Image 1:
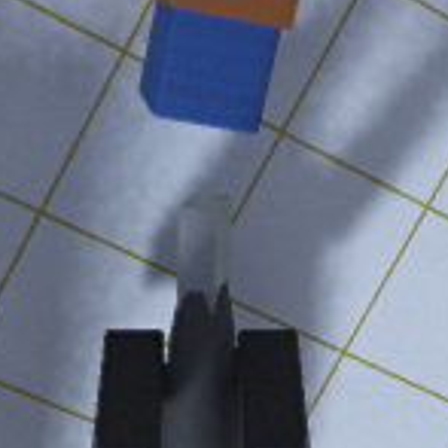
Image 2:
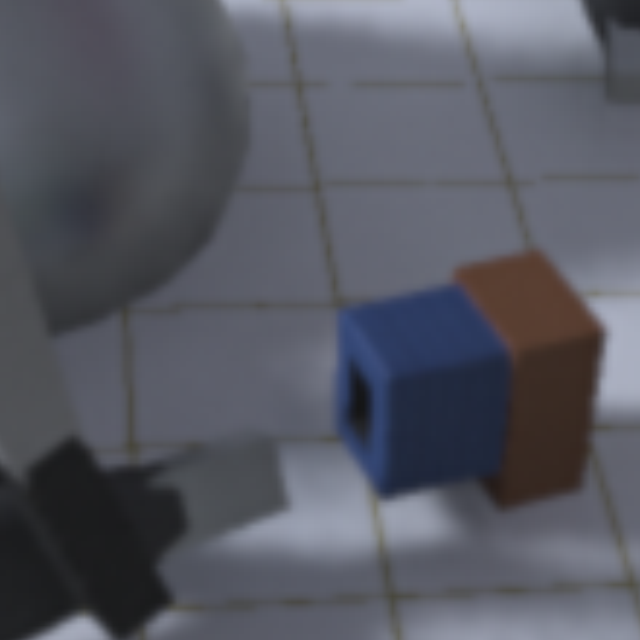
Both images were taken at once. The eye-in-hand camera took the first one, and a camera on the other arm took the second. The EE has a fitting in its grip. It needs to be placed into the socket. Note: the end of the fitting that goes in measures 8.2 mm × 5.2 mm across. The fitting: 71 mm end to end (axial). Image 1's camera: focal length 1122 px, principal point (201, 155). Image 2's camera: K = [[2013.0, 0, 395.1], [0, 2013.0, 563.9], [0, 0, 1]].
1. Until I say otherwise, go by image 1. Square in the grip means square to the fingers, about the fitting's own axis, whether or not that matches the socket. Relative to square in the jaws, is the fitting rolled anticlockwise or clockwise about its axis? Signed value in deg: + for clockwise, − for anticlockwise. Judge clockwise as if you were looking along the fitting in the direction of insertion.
-16
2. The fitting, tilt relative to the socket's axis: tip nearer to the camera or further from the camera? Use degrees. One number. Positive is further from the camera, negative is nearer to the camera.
-1
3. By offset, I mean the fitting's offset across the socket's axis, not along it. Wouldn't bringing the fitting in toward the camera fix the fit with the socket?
Yes
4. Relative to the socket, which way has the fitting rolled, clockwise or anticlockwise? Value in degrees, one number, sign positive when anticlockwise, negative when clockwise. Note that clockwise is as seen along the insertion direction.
26
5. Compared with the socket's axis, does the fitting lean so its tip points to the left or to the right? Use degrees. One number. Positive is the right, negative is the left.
-10
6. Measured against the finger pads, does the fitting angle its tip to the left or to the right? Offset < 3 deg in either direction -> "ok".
ok
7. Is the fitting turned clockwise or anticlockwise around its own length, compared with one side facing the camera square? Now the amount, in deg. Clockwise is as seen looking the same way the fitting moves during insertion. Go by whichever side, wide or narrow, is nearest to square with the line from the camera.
Anticlockwise, 15 deg
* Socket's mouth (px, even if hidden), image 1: (195, 113)
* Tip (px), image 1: (205, 200)
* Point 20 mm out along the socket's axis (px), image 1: (165, 257)
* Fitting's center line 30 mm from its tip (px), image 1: (200, 406)
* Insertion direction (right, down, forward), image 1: [0.20, -0.96, -0.20]
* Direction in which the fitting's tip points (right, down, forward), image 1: [0.02, -0.98, -0.21]
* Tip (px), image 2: (270, 467)
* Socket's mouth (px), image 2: (359, 406)
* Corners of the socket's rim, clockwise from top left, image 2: (349, 354), (373, 389), (369, 457), (346, 422)
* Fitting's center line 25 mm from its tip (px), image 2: (51, 549)
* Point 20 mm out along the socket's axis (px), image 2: (180, 449)
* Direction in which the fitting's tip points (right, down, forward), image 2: [0.82, -0.34, 0.45]
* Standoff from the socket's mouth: 11.7 mm
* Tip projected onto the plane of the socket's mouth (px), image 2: (375, 442)
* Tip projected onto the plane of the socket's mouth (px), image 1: (224, 116)
